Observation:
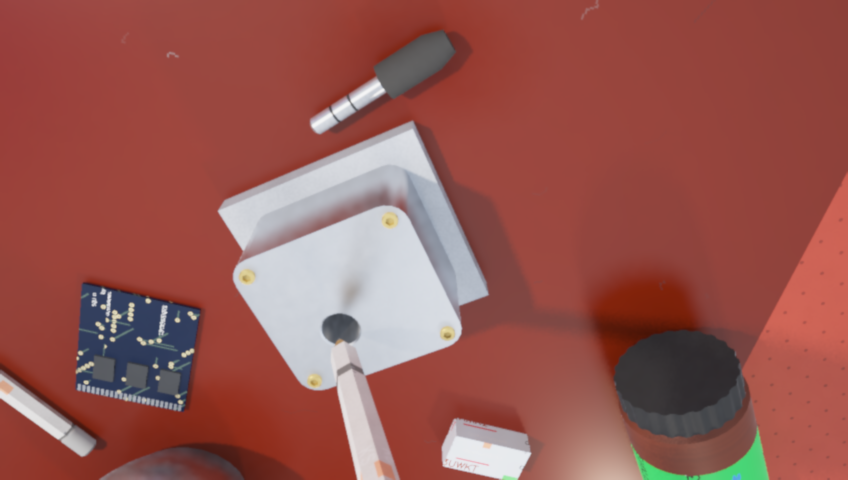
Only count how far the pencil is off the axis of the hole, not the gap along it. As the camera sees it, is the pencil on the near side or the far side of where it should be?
the near side
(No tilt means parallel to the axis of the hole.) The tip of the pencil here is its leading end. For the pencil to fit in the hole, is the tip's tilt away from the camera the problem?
Yes
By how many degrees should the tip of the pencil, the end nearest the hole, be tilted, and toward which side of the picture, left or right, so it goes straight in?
9° to the right
